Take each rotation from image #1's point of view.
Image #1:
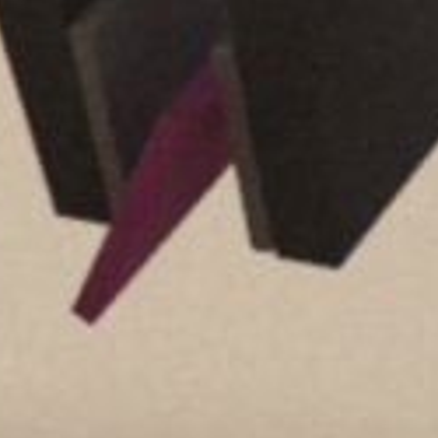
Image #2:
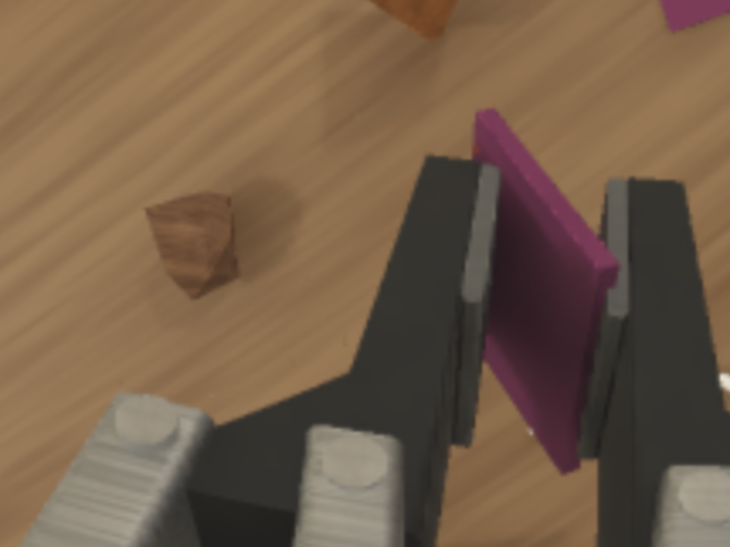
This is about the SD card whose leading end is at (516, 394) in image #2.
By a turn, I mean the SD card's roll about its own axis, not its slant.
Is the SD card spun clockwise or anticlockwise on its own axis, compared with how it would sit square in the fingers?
Clockwise
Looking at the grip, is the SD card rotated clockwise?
Yes
